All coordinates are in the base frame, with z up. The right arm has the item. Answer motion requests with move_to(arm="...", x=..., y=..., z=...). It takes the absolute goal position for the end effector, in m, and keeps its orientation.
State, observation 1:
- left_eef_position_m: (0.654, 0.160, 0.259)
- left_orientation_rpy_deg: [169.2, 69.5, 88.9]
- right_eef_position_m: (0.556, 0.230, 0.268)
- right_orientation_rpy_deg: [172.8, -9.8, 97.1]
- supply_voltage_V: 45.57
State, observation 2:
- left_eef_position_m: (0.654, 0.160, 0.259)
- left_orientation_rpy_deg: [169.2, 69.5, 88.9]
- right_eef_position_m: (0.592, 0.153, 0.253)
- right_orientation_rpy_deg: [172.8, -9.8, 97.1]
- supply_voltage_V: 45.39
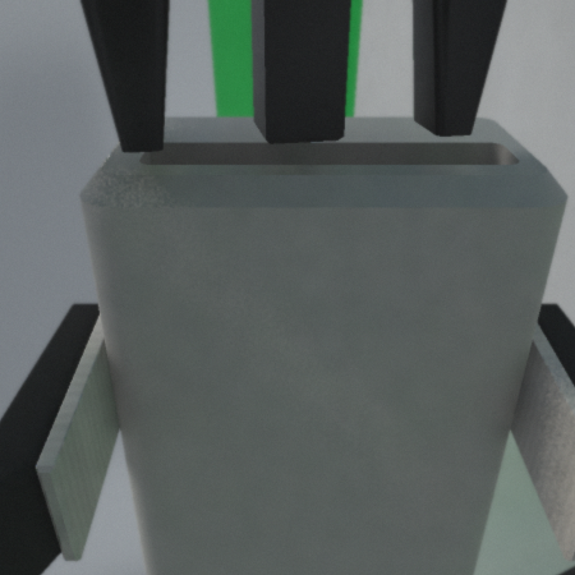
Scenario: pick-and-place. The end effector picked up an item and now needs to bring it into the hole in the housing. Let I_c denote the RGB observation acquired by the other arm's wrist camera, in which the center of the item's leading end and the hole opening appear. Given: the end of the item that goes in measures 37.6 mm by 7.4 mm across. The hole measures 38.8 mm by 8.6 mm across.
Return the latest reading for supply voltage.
45.39 V

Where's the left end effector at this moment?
(0.654, 0.160, 0.259)

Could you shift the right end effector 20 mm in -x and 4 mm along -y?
move_to(arm="right", x=0.572, y=0.149, z=0.253)
